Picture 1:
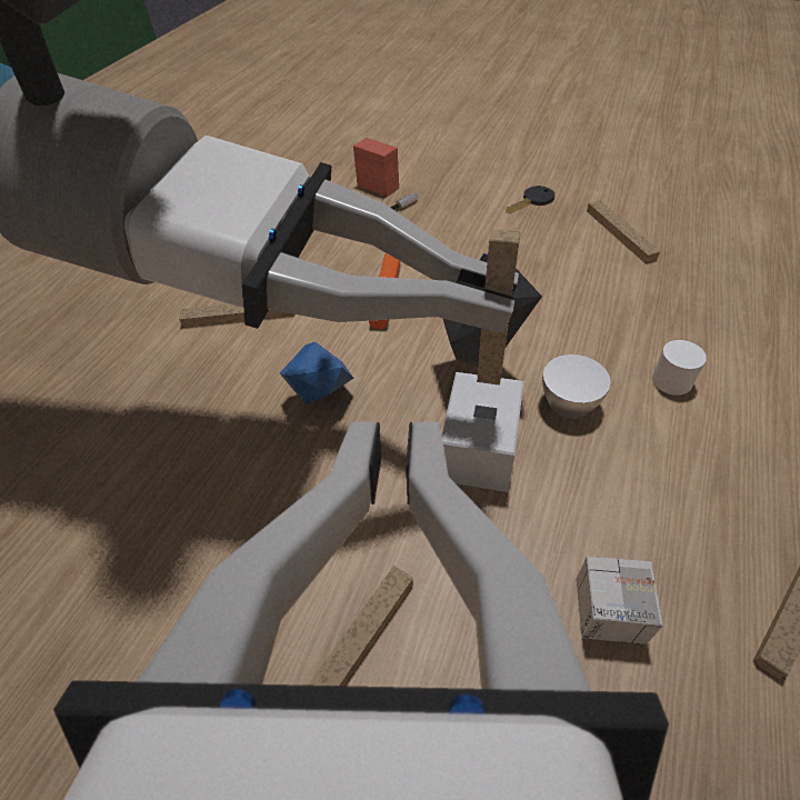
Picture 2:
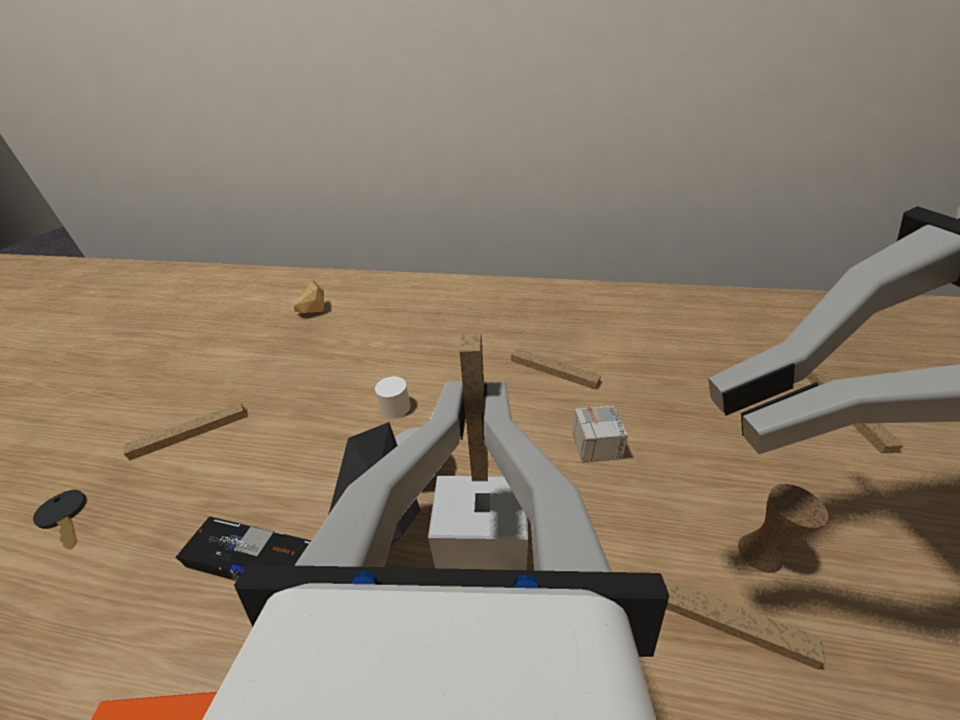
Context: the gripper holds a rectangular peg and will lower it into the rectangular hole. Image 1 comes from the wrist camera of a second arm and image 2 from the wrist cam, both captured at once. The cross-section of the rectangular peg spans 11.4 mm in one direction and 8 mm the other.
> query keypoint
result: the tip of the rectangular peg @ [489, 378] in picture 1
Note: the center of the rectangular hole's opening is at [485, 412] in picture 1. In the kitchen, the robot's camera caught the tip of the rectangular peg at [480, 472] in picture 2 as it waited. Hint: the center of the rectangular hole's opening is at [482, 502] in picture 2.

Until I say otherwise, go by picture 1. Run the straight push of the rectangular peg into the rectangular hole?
Yes. It's lined up and straight, so slide it straight in.
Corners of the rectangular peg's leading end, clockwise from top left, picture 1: [479, 372], [500, 374], [499, 385], [477, 382]
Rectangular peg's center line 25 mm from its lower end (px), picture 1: [493, 341]
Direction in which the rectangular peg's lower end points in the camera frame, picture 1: [0.04, 0.65, 0.76]
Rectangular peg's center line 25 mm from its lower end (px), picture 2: [477, 440]
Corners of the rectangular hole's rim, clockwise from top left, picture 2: [475, 493], [490, 493], [489, 512], [474, 512]
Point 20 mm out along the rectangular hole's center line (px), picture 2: [480, 480]
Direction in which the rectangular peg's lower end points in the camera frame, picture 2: [0.04, 0.78, 0.62]
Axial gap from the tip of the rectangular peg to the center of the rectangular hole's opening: 27 mm
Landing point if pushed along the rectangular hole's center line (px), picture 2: [482, 502]
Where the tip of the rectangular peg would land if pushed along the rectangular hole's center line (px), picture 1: [485, 412]
